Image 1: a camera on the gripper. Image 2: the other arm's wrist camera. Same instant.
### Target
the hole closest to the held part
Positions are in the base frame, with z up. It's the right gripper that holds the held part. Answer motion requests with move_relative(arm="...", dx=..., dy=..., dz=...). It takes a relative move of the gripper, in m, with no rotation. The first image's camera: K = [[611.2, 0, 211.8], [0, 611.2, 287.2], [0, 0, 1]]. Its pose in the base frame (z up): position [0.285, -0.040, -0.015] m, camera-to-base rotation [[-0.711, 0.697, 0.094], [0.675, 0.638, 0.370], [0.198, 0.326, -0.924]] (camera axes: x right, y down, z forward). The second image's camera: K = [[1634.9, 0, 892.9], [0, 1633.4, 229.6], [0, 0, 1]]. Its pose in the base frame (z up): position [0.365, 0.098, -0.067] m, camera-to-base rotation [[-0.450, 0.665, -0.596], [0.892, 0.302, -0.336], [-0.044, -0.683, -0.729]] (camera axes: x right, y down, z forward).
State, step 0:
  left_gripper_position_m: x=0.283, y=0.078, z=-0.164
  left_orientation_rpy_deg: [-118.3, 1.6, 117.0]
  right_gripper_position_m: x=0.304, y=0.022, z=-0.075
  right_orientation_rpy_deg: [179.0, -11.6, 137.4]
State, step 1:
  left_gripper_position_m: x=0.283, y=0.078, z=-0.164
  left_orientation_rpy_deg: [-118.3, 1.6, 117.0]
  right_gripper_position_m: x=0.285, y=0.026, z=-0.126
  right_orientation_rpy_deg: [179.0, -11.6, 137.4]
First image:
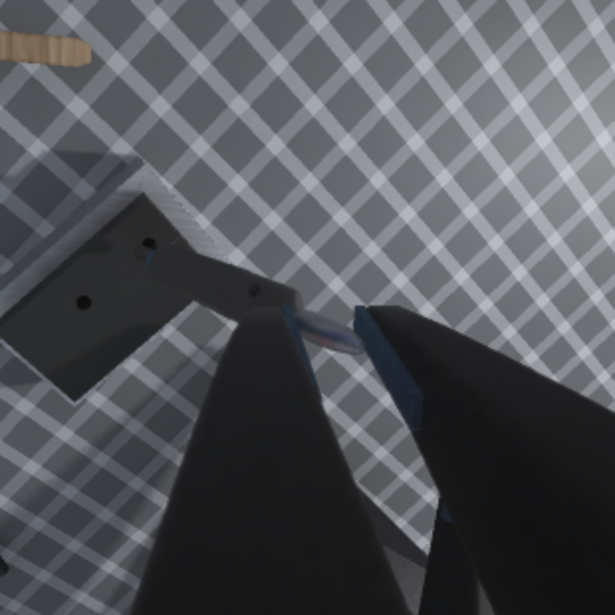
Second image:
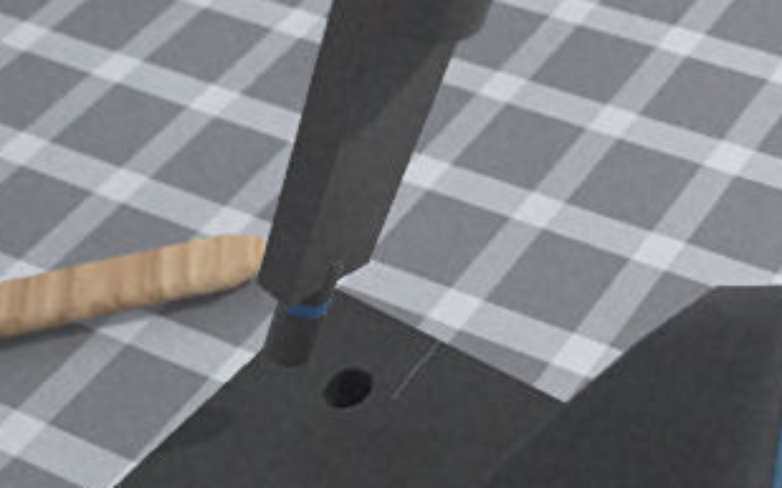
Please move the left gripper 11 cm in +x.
move_relative(arm="left", dx=0.110, dy=0.000, dz=0.000)
